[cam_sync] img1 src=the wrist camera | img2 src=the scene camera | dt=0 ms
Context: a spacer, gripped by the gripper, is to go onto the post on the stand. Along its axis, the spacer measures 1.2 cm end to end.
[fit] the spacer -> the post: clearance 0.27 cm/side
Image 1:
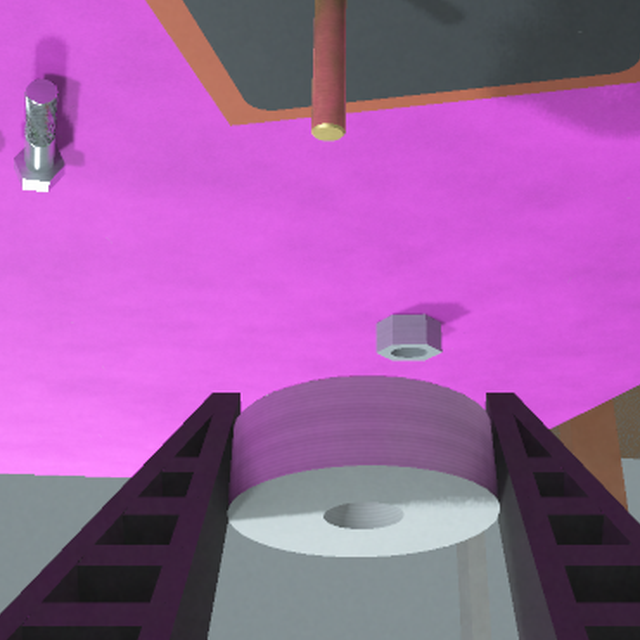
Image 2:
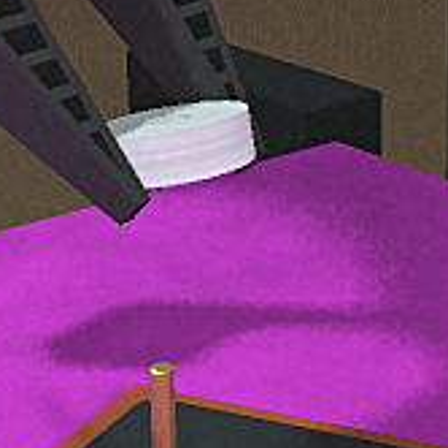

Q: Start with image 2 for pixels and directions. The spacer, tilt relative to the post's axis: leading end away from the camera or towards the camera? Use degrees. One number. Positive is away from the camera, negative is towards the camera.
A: -8

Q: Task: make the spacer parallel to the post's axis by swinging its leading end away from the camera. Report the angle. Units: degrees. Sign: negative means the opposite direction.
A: 8

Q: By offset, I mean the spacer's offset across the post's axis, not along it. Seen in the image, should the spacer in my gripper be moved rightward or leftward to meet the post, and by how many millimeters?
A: Leftward, 5.4 mm

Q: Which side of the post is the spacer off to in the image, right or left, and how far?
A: Right, 5.4 mm

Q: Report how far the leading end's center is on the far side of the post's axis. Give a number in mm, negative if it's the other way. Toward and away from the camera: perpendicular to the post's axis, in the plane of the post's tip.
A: 3.0
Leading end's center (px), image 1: [362, 431]
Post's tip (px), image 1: [328, 134]
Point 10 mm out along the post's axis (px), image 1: [327, 185]
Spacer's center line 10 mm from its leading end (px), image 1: [363, 500]
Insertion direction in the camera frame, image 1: [0.00, -0.85, 0.52]
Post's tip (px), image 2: [161, 367]
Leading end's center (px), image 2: [176, 169]
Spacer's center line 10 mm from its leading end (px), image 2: [168, 128]
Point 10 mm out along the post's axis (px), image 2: [159, 329]
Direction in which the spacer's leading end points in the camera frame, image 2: [0.16, 0.97, 0.20]
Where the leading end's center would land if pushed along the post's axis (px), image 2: [183, 360]
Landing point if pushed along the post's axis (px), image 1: [361, 139]
